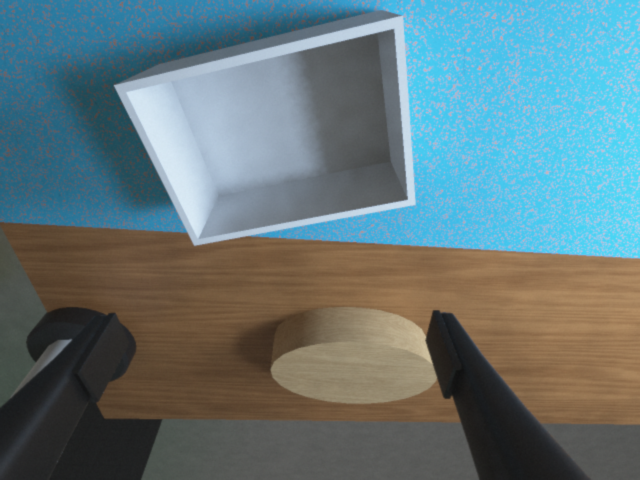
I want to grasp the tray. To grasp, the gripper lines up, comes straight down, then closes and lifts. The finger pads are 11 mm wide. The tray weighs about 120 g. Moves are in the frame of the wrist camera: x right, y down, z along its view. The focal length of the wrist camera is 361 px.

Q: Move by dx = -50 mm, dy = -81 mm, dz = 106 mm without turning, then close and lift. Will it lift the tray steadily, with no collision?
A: Yes

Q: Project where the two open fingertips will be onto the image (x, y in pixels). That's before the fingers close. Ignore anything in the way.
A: (138, 132) and (279, 132)

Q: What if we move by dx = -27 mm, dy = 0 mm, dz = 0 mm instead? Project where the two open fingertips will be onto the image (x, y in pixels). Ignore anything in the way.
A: (17, 327) and (322, 325)

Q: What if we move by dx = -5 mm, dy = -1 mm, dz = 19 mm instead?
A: (141, 310) and (393, 308)
